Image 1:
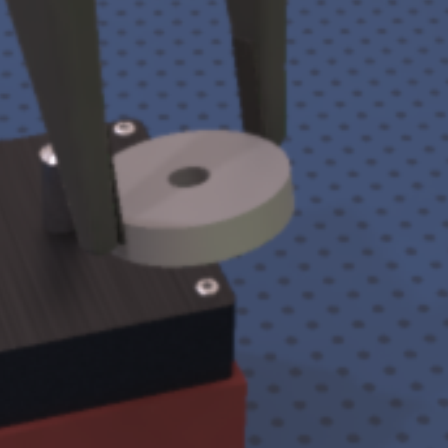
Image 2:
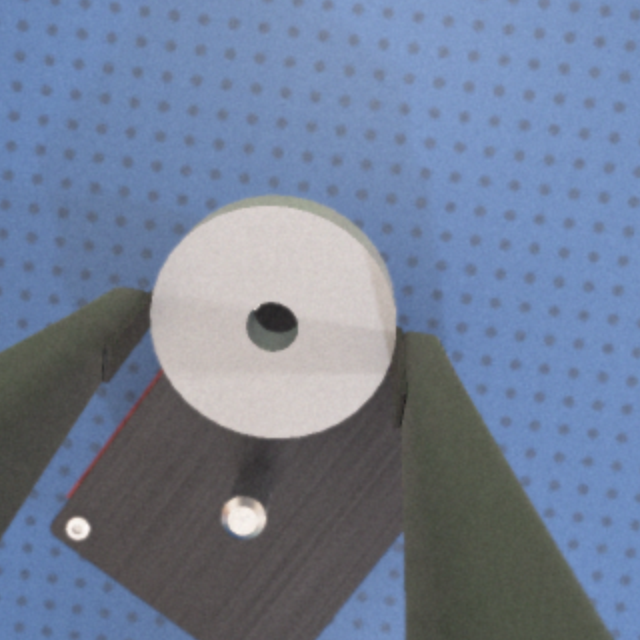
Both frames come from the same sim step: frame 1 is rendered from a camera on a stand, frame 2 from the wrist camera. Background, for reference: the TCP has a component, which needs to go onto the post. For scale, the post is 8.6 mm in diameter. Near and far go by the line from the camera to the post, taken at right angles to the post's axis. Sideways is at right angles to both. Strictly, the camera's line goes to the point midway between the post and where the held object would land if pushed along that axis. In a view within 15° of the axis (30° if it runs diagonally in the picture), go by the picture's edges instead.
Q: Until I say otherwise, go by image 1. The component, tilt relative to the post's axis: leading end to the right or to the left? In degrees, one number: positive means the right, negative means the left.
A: 8
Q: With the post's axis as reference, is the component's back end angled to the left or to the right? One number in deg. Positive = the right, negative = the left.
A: -8
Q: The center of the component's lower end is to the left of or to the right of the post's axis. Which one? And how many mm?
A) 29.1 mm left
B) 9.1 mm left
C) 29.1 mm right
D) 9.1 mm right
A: C
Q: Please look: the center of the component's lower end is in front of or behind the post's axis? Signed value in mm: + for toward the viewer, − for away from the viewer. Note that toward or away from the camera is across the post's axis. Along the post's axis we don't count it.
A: 30.5
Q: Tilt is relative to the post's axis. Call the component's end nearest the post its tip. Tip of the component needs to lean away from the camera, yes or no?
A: Yes
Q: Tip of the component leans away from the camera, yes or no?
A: No
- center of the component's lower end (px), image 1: (194,215)
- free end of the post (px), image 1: (59,147)
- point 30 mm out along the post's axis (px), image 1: (57,33)
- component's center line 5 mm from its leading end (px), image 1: (191,194)
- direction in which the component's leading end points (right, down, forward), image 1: [0.12, 0.93, 0.36]
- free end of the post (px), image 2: (242,520)
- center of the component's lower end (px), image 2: (278,309)
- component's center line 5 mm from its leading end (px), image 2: (275,319)
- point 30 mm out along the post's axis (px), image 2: (219,595)
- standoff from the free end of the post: 4.4 mm
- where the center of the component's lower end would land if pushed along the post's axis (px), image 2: (280,306)
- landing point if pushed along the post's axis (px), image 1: (193,232)
